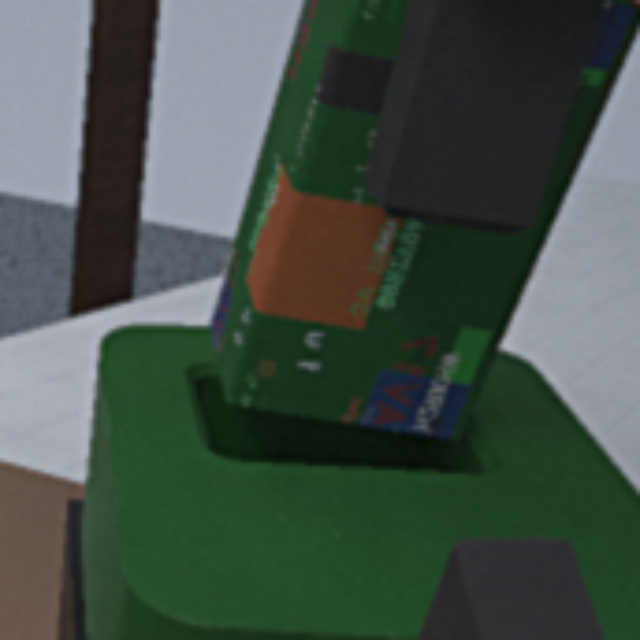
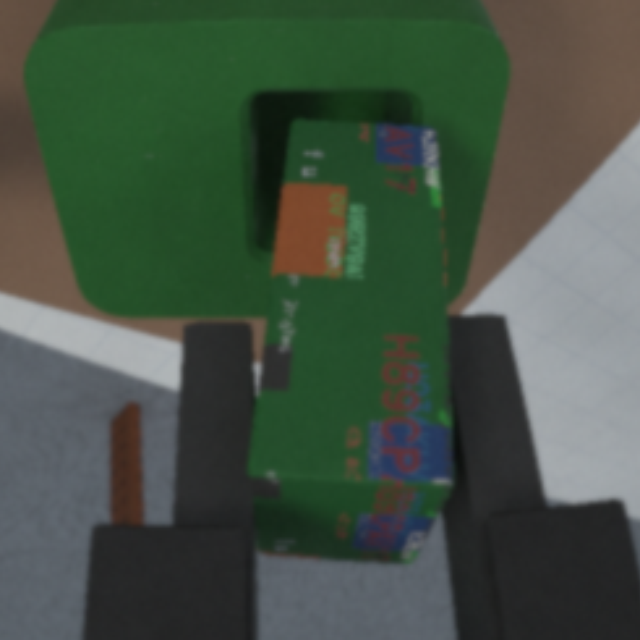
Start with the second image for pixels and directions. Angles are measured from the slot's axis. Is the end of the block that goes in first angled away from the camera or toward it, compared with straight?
toward

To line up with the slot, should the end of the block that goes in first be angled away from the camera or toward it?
away

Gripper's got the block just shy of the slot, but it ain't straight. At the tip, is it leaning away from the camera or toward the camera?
Toward

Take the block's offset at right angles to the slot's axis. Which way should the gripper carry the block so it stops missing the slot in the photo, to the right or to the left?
It should carry it to the left.

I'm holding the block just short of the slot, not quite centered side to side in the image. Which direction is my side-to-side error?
Rightward.

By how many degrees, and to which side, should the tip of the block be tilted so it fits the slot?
6° to the left

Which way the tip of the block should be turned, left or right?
It should be turned to the left.

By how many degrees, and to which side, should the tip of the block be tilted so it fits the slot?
6° to the left
